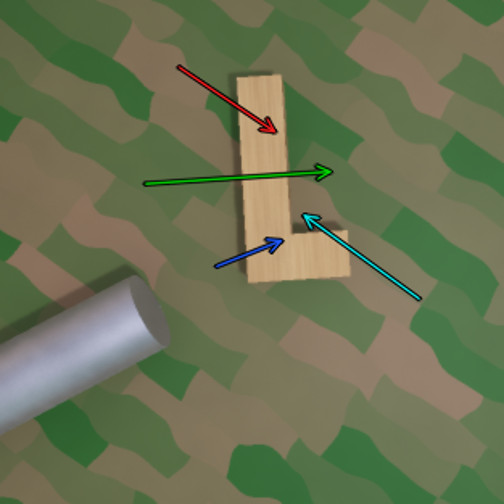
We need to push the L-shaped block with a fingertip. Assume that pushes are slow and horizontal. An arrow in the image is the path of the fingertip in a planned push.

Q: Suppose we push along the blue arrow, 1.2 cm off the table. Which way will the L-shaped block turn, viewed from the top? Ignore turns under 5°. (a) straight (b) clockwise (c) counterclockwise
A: c

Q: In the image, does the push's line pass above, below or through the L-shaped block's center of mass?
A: Below it

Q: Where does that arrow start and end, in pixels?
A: From (216, 266) to (280, 240)
